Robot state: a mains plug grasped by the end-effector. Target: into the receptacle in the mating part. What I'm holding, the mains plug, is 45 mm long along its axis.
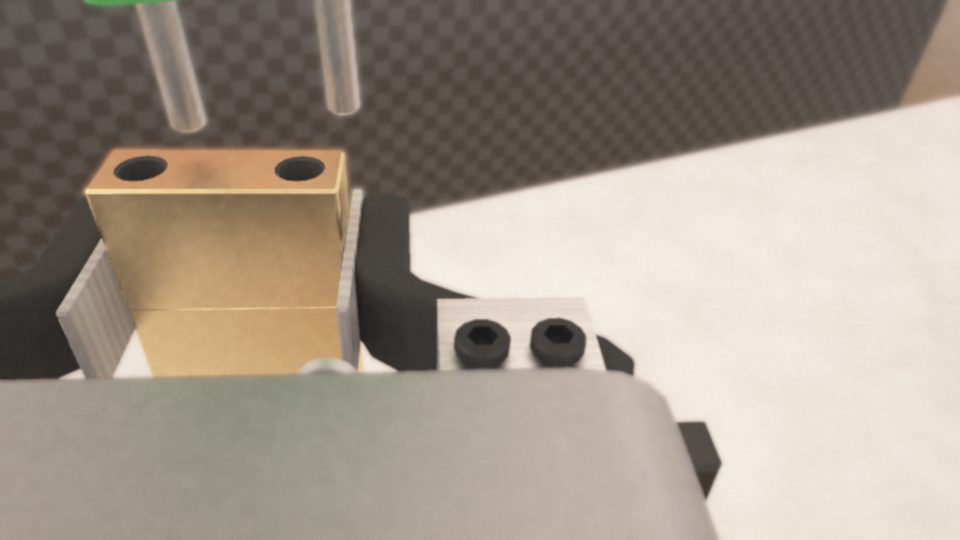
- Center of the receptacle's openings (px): (221, 168)
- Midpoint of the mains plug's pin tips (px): (268, 117)
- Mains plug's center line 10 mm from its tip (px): (254, 40)
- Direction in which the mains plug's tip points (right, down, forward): [-0.03, 0.76, 0.65]
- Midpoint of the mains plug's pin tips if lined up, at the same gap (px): (215, 140)
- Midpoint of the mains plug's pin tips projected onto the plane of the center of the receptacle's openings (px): (273, 143)
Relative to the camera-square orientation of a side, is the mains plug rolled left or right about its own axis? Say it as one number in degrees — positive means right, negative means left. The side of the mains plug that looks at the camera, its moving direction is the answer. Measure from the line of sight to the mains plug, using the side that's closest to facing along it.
-2
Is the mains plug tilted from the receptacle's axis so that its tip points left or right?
Right
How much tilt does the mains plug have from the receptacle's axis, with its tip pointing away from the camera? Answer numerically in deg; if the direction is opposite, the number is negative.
2
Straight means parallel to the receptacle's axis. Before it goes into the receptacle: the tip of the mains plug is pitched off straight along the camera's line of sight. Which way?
Away from the lens
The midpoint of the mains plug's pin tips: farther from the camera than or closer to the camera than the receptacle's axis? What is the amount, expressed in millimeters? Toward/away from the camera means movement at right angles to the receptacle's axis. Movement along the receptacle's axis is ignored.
Farther, 4.6 mm
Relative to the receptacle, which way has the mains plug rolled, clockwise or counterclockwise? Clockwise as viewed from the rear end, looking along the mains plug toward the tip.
Counterclockwise
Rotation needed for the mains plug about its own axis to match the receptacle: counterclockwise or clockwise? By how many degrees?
Clockwise, 12 deg
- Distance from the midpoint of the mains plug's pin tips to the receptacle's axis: 8.2 mm
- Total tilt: 2 deg
